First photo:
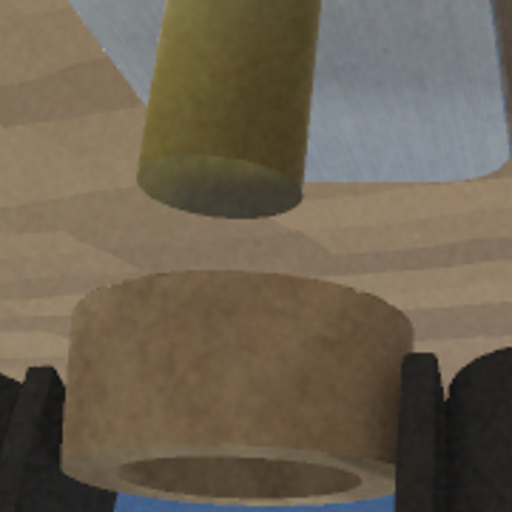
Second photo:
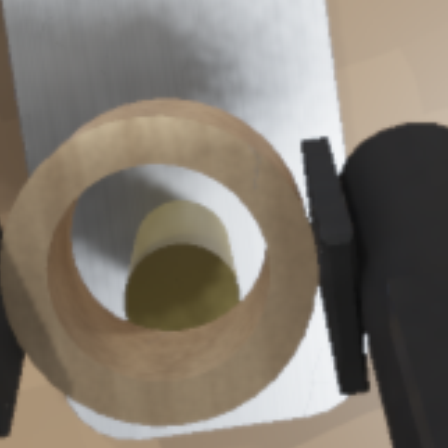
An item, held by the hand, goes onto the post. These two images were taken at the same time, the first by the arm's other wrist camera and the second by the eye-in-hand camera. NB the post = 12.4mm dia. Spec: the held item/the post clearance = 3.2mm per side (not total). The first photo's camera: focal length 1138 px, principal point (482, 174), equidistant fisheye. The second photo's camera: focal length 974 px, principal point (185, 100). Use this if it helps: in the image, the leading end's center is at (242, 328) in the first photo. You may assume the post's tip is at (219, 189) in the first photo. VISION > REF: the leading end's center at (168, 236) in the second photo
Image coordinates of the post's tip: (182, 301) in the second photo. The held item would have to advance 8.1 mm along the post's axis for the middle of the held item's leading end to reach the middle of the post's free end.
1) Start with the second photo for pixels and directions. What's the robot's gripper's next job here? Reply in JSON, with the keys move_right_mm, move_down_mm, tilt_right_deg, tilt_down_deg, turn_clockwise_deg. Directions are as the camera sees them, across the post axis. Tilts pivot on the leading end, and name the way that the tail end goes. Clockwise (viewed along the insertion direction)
{"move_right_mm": 1.4, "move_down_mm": 8.7, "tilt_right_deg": 3, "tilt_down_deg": -2, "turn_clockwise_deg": 0}
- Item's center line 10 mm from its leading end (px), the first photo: (238, 454)
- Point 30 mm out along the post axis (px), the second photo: (182, 417)
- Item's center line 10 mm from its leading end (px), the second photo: (159, 267)
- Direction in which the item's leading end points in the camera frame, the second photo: [0.06, -0.12, 0.99]
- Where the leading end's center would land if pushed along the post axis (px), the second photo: (169, 219)
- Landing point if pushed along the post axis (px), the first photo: (251, 230)
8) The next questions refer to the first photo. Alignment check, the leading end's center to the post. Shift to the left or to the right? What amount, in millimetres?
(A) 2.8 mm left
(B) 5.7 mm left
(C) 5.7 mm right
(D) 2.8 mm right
A
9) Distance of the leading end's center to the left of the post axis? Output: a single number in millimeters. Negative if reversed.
-2.8
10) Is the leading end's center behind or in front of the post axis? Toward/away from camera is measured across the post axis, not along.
Behind
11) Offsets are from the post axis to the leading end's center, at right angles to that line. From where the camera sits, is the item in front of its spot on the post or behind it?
behind
